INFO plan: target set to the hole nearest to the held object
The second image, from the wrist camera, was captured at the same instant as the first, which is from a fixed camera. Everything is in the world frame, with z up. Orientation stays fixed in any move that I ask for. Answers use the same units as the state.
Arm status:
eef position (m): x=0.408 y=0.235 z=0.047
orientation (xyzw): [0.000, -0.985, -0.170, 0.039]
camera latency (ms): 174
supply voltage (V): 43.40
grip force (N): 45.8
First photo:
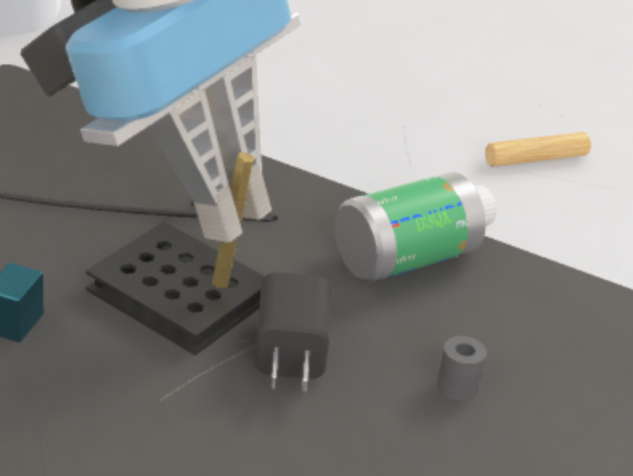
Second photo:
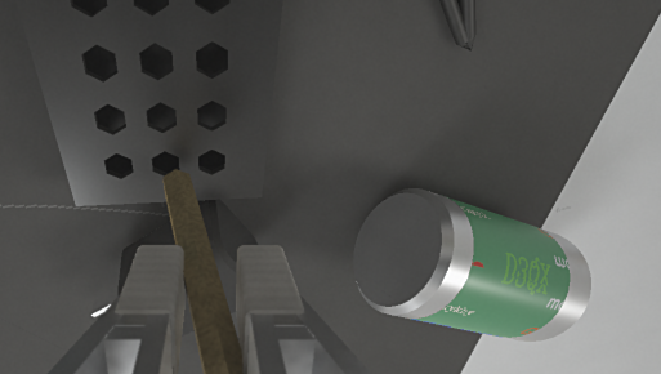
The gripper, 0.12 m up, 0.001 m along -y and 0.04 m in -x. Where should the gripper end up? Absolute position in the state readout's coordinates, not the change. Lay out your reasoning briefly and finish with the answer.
Now at x=0.408 y=0.235 z=0.047
Move by x=-0.040 y=-0.001 z=0.120
x: 0.408 - 0.040 = 0.368
y: 0.235 - 0.001 = 0.234
z: 0.047 + 0.120 = 0.167
=> x=0.368 y=0.234 z=0.167
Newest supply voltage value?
43.40 V
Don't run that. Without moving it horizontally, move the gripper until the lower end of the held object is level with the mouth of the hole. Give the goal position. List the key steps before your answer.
Now at x=0.408 y=0.235 z=0.047
Move by x=0.000 y=0.000 z=-0.005
x: 0.408 + 0.000 = 0.408
y: 0.235 + 0.000 = 0.235
z: 0.047 - 0.005 = 0.042
=> x=0.408 y=0.235 z=0.042
